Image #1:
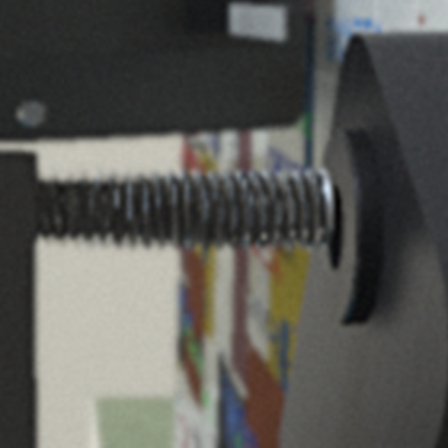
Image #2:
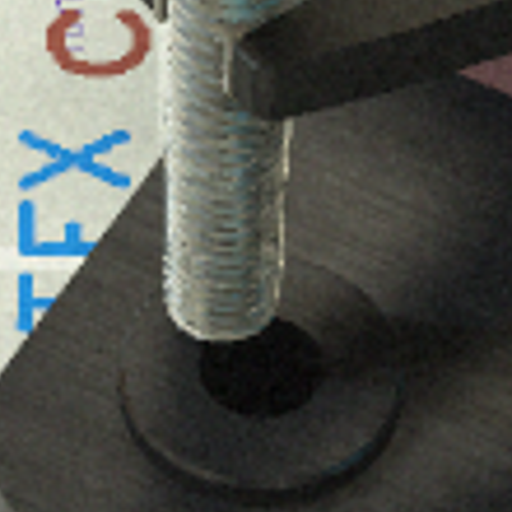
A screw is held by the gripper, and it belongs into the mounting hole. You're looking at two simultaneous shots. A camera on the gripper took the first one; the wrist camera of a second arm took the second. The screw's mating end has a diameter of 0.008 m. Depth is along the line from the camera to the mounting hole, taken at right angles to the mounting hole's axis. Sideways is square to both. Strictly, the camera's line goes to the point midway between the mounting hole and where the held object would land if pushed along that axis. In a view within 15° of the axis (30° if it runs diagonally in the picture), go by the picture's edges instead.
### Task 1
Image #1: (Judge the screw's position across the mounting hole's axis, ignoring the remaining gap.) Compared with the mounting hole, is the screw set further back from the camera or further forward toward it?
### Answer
Further forward
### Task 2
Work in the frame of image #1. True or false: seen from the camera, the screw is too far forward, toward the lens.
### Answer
True
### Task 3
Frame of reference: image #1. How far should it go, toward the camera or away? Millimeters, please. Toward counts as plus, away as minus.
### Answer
-4.7 mm
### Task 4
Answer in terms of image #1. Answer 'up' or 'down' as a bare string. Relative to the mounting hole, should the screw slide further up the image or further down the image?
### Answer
down
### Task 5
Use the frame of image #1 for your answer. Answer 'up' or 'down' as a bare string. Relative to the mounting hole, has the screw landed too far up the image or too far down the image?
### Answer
up
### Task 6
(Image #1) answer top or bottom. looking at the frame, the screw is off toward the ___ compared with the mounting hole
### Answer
top
